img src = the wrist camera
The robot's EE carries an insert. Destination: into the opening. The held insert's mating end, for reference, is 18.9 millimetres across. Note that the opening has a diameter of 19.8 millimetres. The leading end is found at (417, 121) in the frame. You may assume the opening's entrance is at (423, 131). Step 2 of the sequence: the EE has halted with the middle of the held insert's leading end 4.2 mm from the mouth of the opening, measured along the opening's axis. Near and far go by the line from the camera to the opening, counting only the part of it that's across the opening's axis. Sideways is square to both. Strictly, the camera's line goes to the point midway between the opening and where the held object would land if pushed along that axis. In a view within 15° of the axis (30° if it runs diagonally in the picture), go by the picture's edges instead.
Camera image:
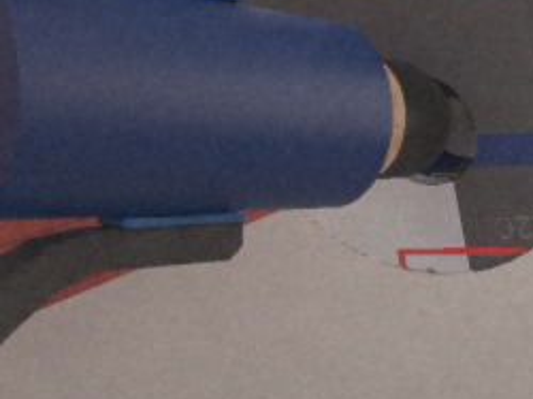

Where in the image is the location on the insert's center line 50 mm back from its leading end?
(82, 99)
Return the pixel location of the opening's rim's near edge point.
(467, 106)
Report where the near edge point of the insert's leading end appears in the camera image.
(447, 100)
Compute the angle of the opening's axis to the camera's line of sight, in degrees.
32°
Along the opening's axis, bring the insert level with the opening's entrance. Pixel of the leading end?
(428, 115)
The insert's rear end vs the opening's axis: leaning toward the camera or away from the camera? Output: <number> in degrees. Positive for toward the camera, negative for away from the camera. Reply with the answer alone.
-11
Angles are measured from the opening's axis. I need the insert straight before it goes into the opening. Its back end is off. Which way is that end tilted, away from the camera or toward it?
Away from the camera.
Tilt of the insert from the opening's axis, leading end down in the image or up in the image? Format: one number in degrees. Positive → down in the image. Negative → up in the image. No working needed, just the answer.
+24
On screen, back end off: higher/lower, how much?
Higher, 24°
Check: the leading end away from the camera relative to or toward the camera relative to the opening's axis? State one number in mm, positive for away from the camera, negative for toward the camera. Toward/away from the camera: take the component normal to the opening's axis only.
-2.5
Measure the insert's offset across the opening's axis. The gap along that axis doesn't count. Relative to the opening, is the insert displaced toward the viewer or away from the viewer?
Toward the viewer
